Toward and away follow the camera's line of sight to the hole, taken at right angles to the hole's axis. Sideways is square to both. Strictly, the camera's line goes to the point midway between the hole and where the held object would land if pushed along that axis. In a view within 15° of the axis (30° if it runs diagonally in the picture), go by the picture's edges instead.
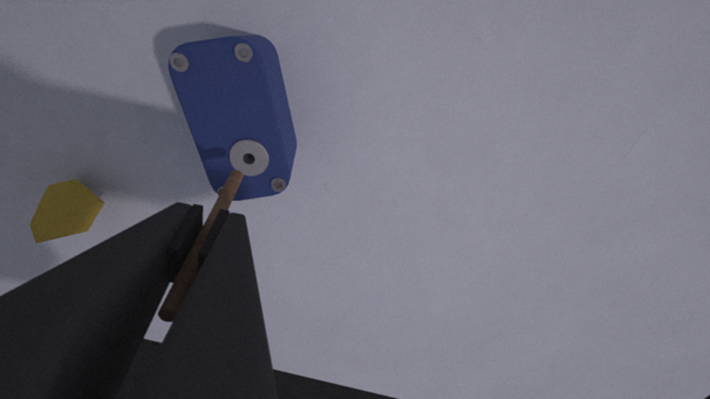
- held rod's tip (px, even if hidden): [237, 174]
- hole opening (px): [248, 158]
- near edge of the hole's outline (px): [251, 154]
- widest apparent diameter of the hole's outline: 13 px
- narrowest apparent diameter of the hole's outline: 11 px
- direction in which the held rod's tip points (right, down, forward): [-0.04, -0.58, 0.81]
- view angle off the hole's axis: 23°
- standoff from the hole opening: 18 mm
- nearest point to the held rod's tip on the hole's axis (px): [238, 177]
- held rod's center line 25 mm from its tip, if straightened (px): [216, 210]
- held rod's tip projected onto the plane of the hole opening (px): [247, 156]
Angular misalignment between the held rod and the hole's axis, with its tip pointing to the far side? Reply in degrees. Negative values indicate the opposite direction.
-9
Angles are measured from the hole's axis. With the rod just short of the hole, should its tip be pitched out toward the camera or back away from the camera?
Back away from the camera
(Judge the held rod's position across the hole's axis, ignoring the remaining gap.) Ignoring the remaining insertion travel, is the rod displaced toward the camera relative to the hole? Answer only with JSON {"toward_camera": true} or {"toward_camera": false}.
{"toward_camera": true}
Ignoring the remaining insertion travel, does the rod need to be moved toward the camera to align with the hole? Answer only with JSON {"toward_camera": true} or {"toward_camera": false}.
{"toward_camera": false}
